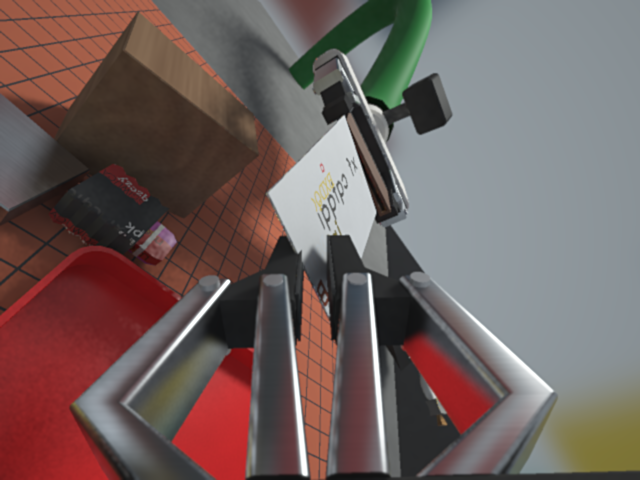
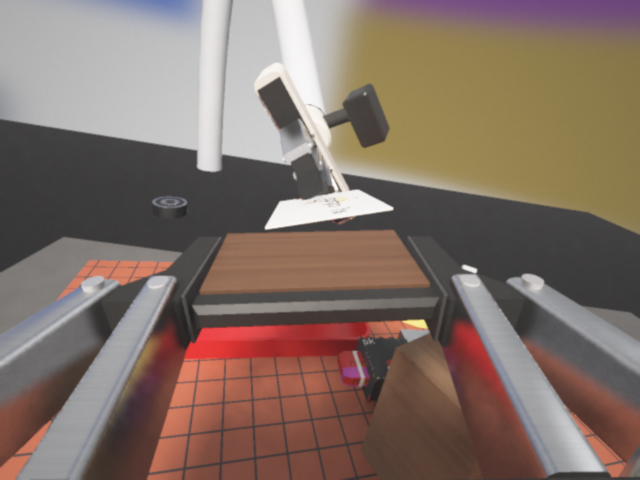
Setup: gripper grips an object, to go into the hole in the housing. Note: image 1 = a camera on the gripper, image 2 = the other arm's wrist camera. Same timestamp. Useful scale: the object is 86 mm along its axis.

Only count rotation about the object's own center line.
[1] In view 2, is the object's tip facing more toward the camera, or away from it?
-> Toward
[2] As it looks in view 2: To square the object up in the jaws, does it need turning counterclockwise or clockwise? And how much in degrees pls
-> 22 degrees counterclockwise
